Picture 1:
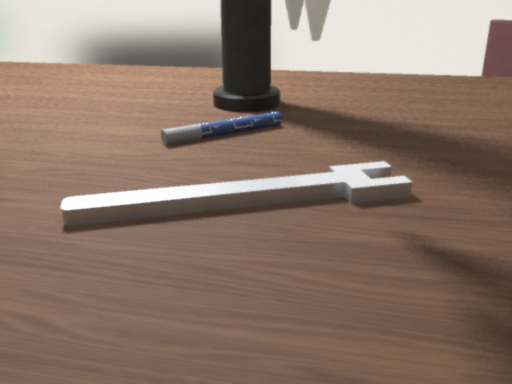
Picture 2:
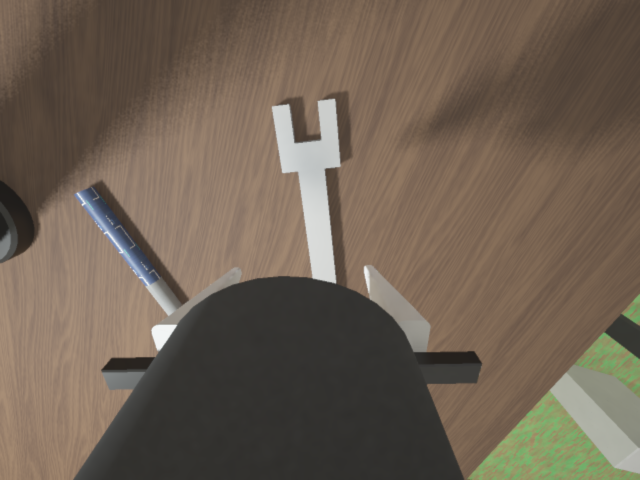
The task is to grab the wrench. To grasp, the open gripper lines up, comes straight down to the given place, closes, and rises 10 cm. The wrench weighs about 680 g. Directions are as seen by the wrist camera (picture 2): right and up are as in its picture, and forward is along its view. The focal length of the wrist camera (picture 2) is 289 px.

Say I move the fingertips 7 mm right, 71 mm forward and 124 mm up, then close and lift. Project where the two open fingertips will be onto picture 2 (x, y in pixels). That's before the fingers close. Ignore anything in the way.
(275, 101) and (359, 99)

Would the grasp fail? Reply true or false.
true

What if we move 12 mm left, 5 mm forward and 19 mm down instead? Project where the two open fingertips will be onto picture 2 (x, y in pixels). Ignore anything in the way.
(222, 304) and (341, 302)

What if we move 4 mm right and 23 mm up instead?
(249, 226) and (372, 224)

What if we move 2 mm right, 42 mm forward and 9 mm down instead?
(261, 277) and (357, 275)

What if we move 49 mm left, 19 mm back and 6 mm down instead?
(123, 289) and (264, 286)

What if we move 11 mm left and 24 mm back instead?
(201, 277) and (347, 274)

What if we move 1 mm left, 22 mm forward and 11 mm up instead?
(249, 249) and (357, 247)

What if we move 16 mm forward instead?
(248, 268) and (360, 266)

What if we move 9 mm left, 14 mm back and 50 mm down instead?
(214, 378) and (350, 375)
